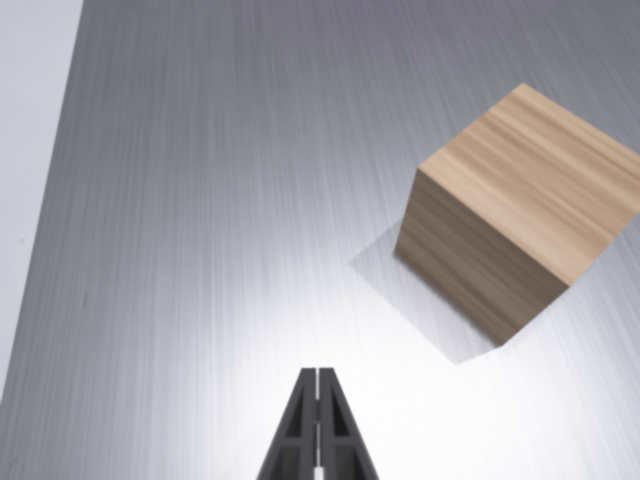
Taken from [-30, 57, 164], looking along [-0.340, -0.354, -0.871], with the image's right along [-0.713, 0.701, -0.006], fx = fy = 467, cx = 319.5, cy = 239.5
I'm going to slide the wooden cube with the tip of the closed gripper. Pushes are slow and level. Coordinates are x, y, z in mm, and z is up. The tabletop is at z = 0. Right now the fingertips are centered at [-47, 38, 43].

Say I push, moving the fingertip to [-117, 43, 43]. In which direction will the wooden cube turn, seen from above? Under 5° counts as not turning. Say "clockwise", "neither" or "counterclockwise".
neither

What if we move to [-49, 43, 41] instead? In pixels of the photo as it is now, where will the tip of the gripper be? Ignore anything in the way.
[339, 399]

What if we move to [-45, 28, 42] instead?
[287, 366]

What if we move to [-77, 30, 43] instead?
[375, 289]

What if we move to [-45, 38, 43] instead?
[315, 394]

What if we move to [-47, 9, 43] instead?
[244, 310]

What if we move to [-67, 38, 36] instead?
[369, 340]

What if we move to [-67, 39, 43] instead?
[375, 334]

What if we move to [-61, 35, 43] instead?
[349, 342]
